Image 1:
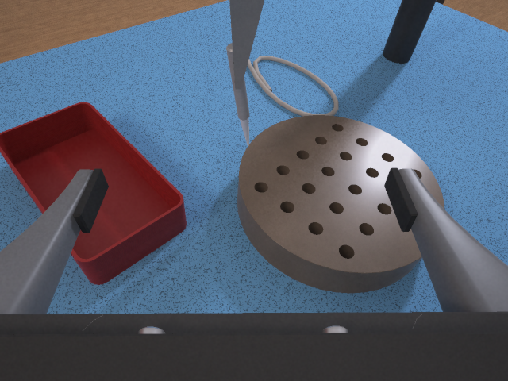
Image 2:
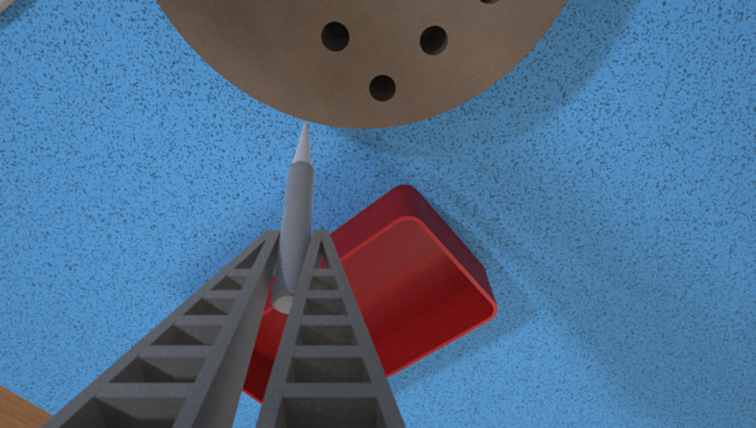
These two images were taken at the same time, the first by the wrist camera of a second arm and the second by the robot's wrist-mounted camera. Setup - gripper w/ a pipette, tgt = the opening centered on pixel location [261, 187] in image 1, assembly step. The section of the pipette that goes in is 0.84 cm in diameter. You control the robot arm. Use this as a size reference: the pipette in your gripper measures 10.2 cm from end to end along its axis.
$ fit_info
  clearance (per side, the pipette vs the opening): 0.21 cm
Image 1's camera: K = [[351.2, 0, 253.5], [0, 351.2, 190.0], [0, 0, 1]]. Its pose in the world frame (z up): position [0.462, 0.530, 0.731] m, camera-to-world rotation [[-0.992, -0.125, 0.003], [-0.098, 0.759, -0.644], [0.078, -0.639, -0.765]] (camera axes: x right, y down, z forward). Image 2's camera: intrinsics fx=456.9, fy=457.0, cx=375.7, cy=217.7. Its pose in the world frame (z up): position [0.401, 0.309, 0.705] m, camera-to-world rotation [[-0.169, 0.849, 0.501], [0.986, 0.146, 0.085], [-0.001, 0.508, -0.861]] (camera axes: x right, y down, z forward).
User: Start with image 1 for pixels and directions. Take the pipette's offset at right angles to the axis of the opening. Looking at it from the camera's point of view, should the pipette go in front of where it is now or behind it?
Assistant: front

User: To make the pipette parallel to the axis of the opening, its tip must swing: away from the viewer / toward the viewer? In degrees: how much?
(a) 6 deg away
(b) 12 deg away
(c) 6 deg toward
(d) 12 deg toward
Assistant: c

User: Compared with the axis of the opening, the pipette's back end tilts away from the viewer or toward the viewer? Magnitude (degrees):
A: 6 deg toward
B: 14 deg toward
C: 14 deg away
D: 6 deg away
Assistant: A

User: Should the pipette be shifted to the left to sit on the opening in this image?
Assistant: No

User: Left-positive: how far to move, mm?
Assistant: -16.2 mm

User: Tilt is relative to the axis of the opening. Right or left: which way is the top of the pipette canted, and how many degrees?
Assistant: Left, 9 degrees
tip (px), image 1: (248, 145)
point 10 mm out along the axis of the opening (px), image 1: (262, 179)
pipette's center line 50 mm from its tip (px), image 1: (241, 103)
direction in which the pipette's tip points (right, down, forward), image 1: [0.09, 0.57, 0.82]
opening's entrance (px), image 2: (382, 88)
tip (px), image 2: (305, 124)
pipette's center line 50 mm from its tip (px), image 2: (299, 192)
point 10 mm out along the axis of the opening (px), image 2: (382, 94)
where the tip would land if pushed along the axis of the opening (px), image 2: (311, 111)
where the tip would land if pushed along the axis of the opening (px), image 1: (247, 160)
